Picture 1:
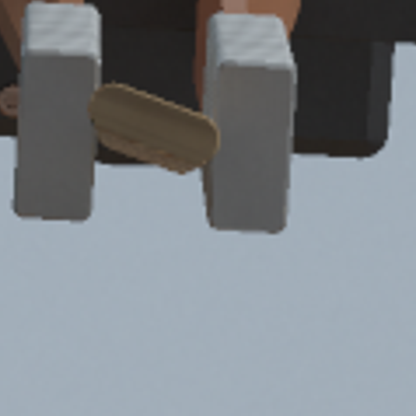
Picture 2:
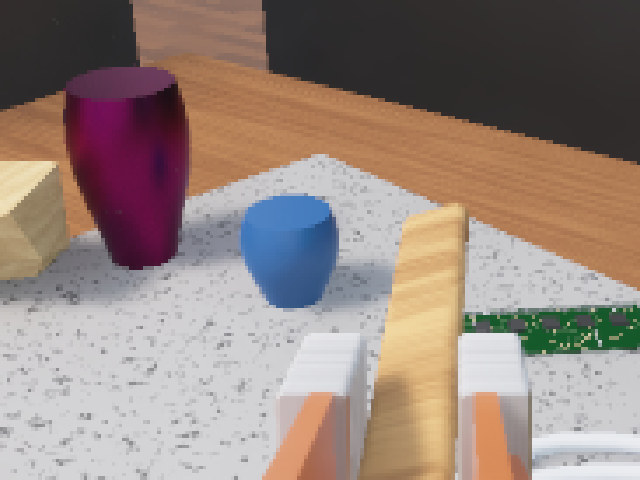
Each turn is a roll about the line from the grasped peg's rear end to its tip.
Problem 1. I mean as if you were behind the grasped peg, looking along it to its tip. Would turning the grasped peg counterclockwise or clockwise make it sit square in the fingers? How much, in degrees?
17° clockwise

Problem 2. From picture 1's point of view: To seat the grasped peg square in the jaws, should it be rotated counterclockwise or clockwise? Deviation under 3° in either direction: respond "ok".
Counterclockwise

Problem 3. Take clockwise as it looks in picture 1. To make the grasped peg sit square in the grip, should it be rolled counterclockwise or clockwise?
Counterclockwise

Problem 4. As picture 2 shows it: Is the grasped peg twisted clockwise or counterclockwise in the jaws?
Counterclockwise
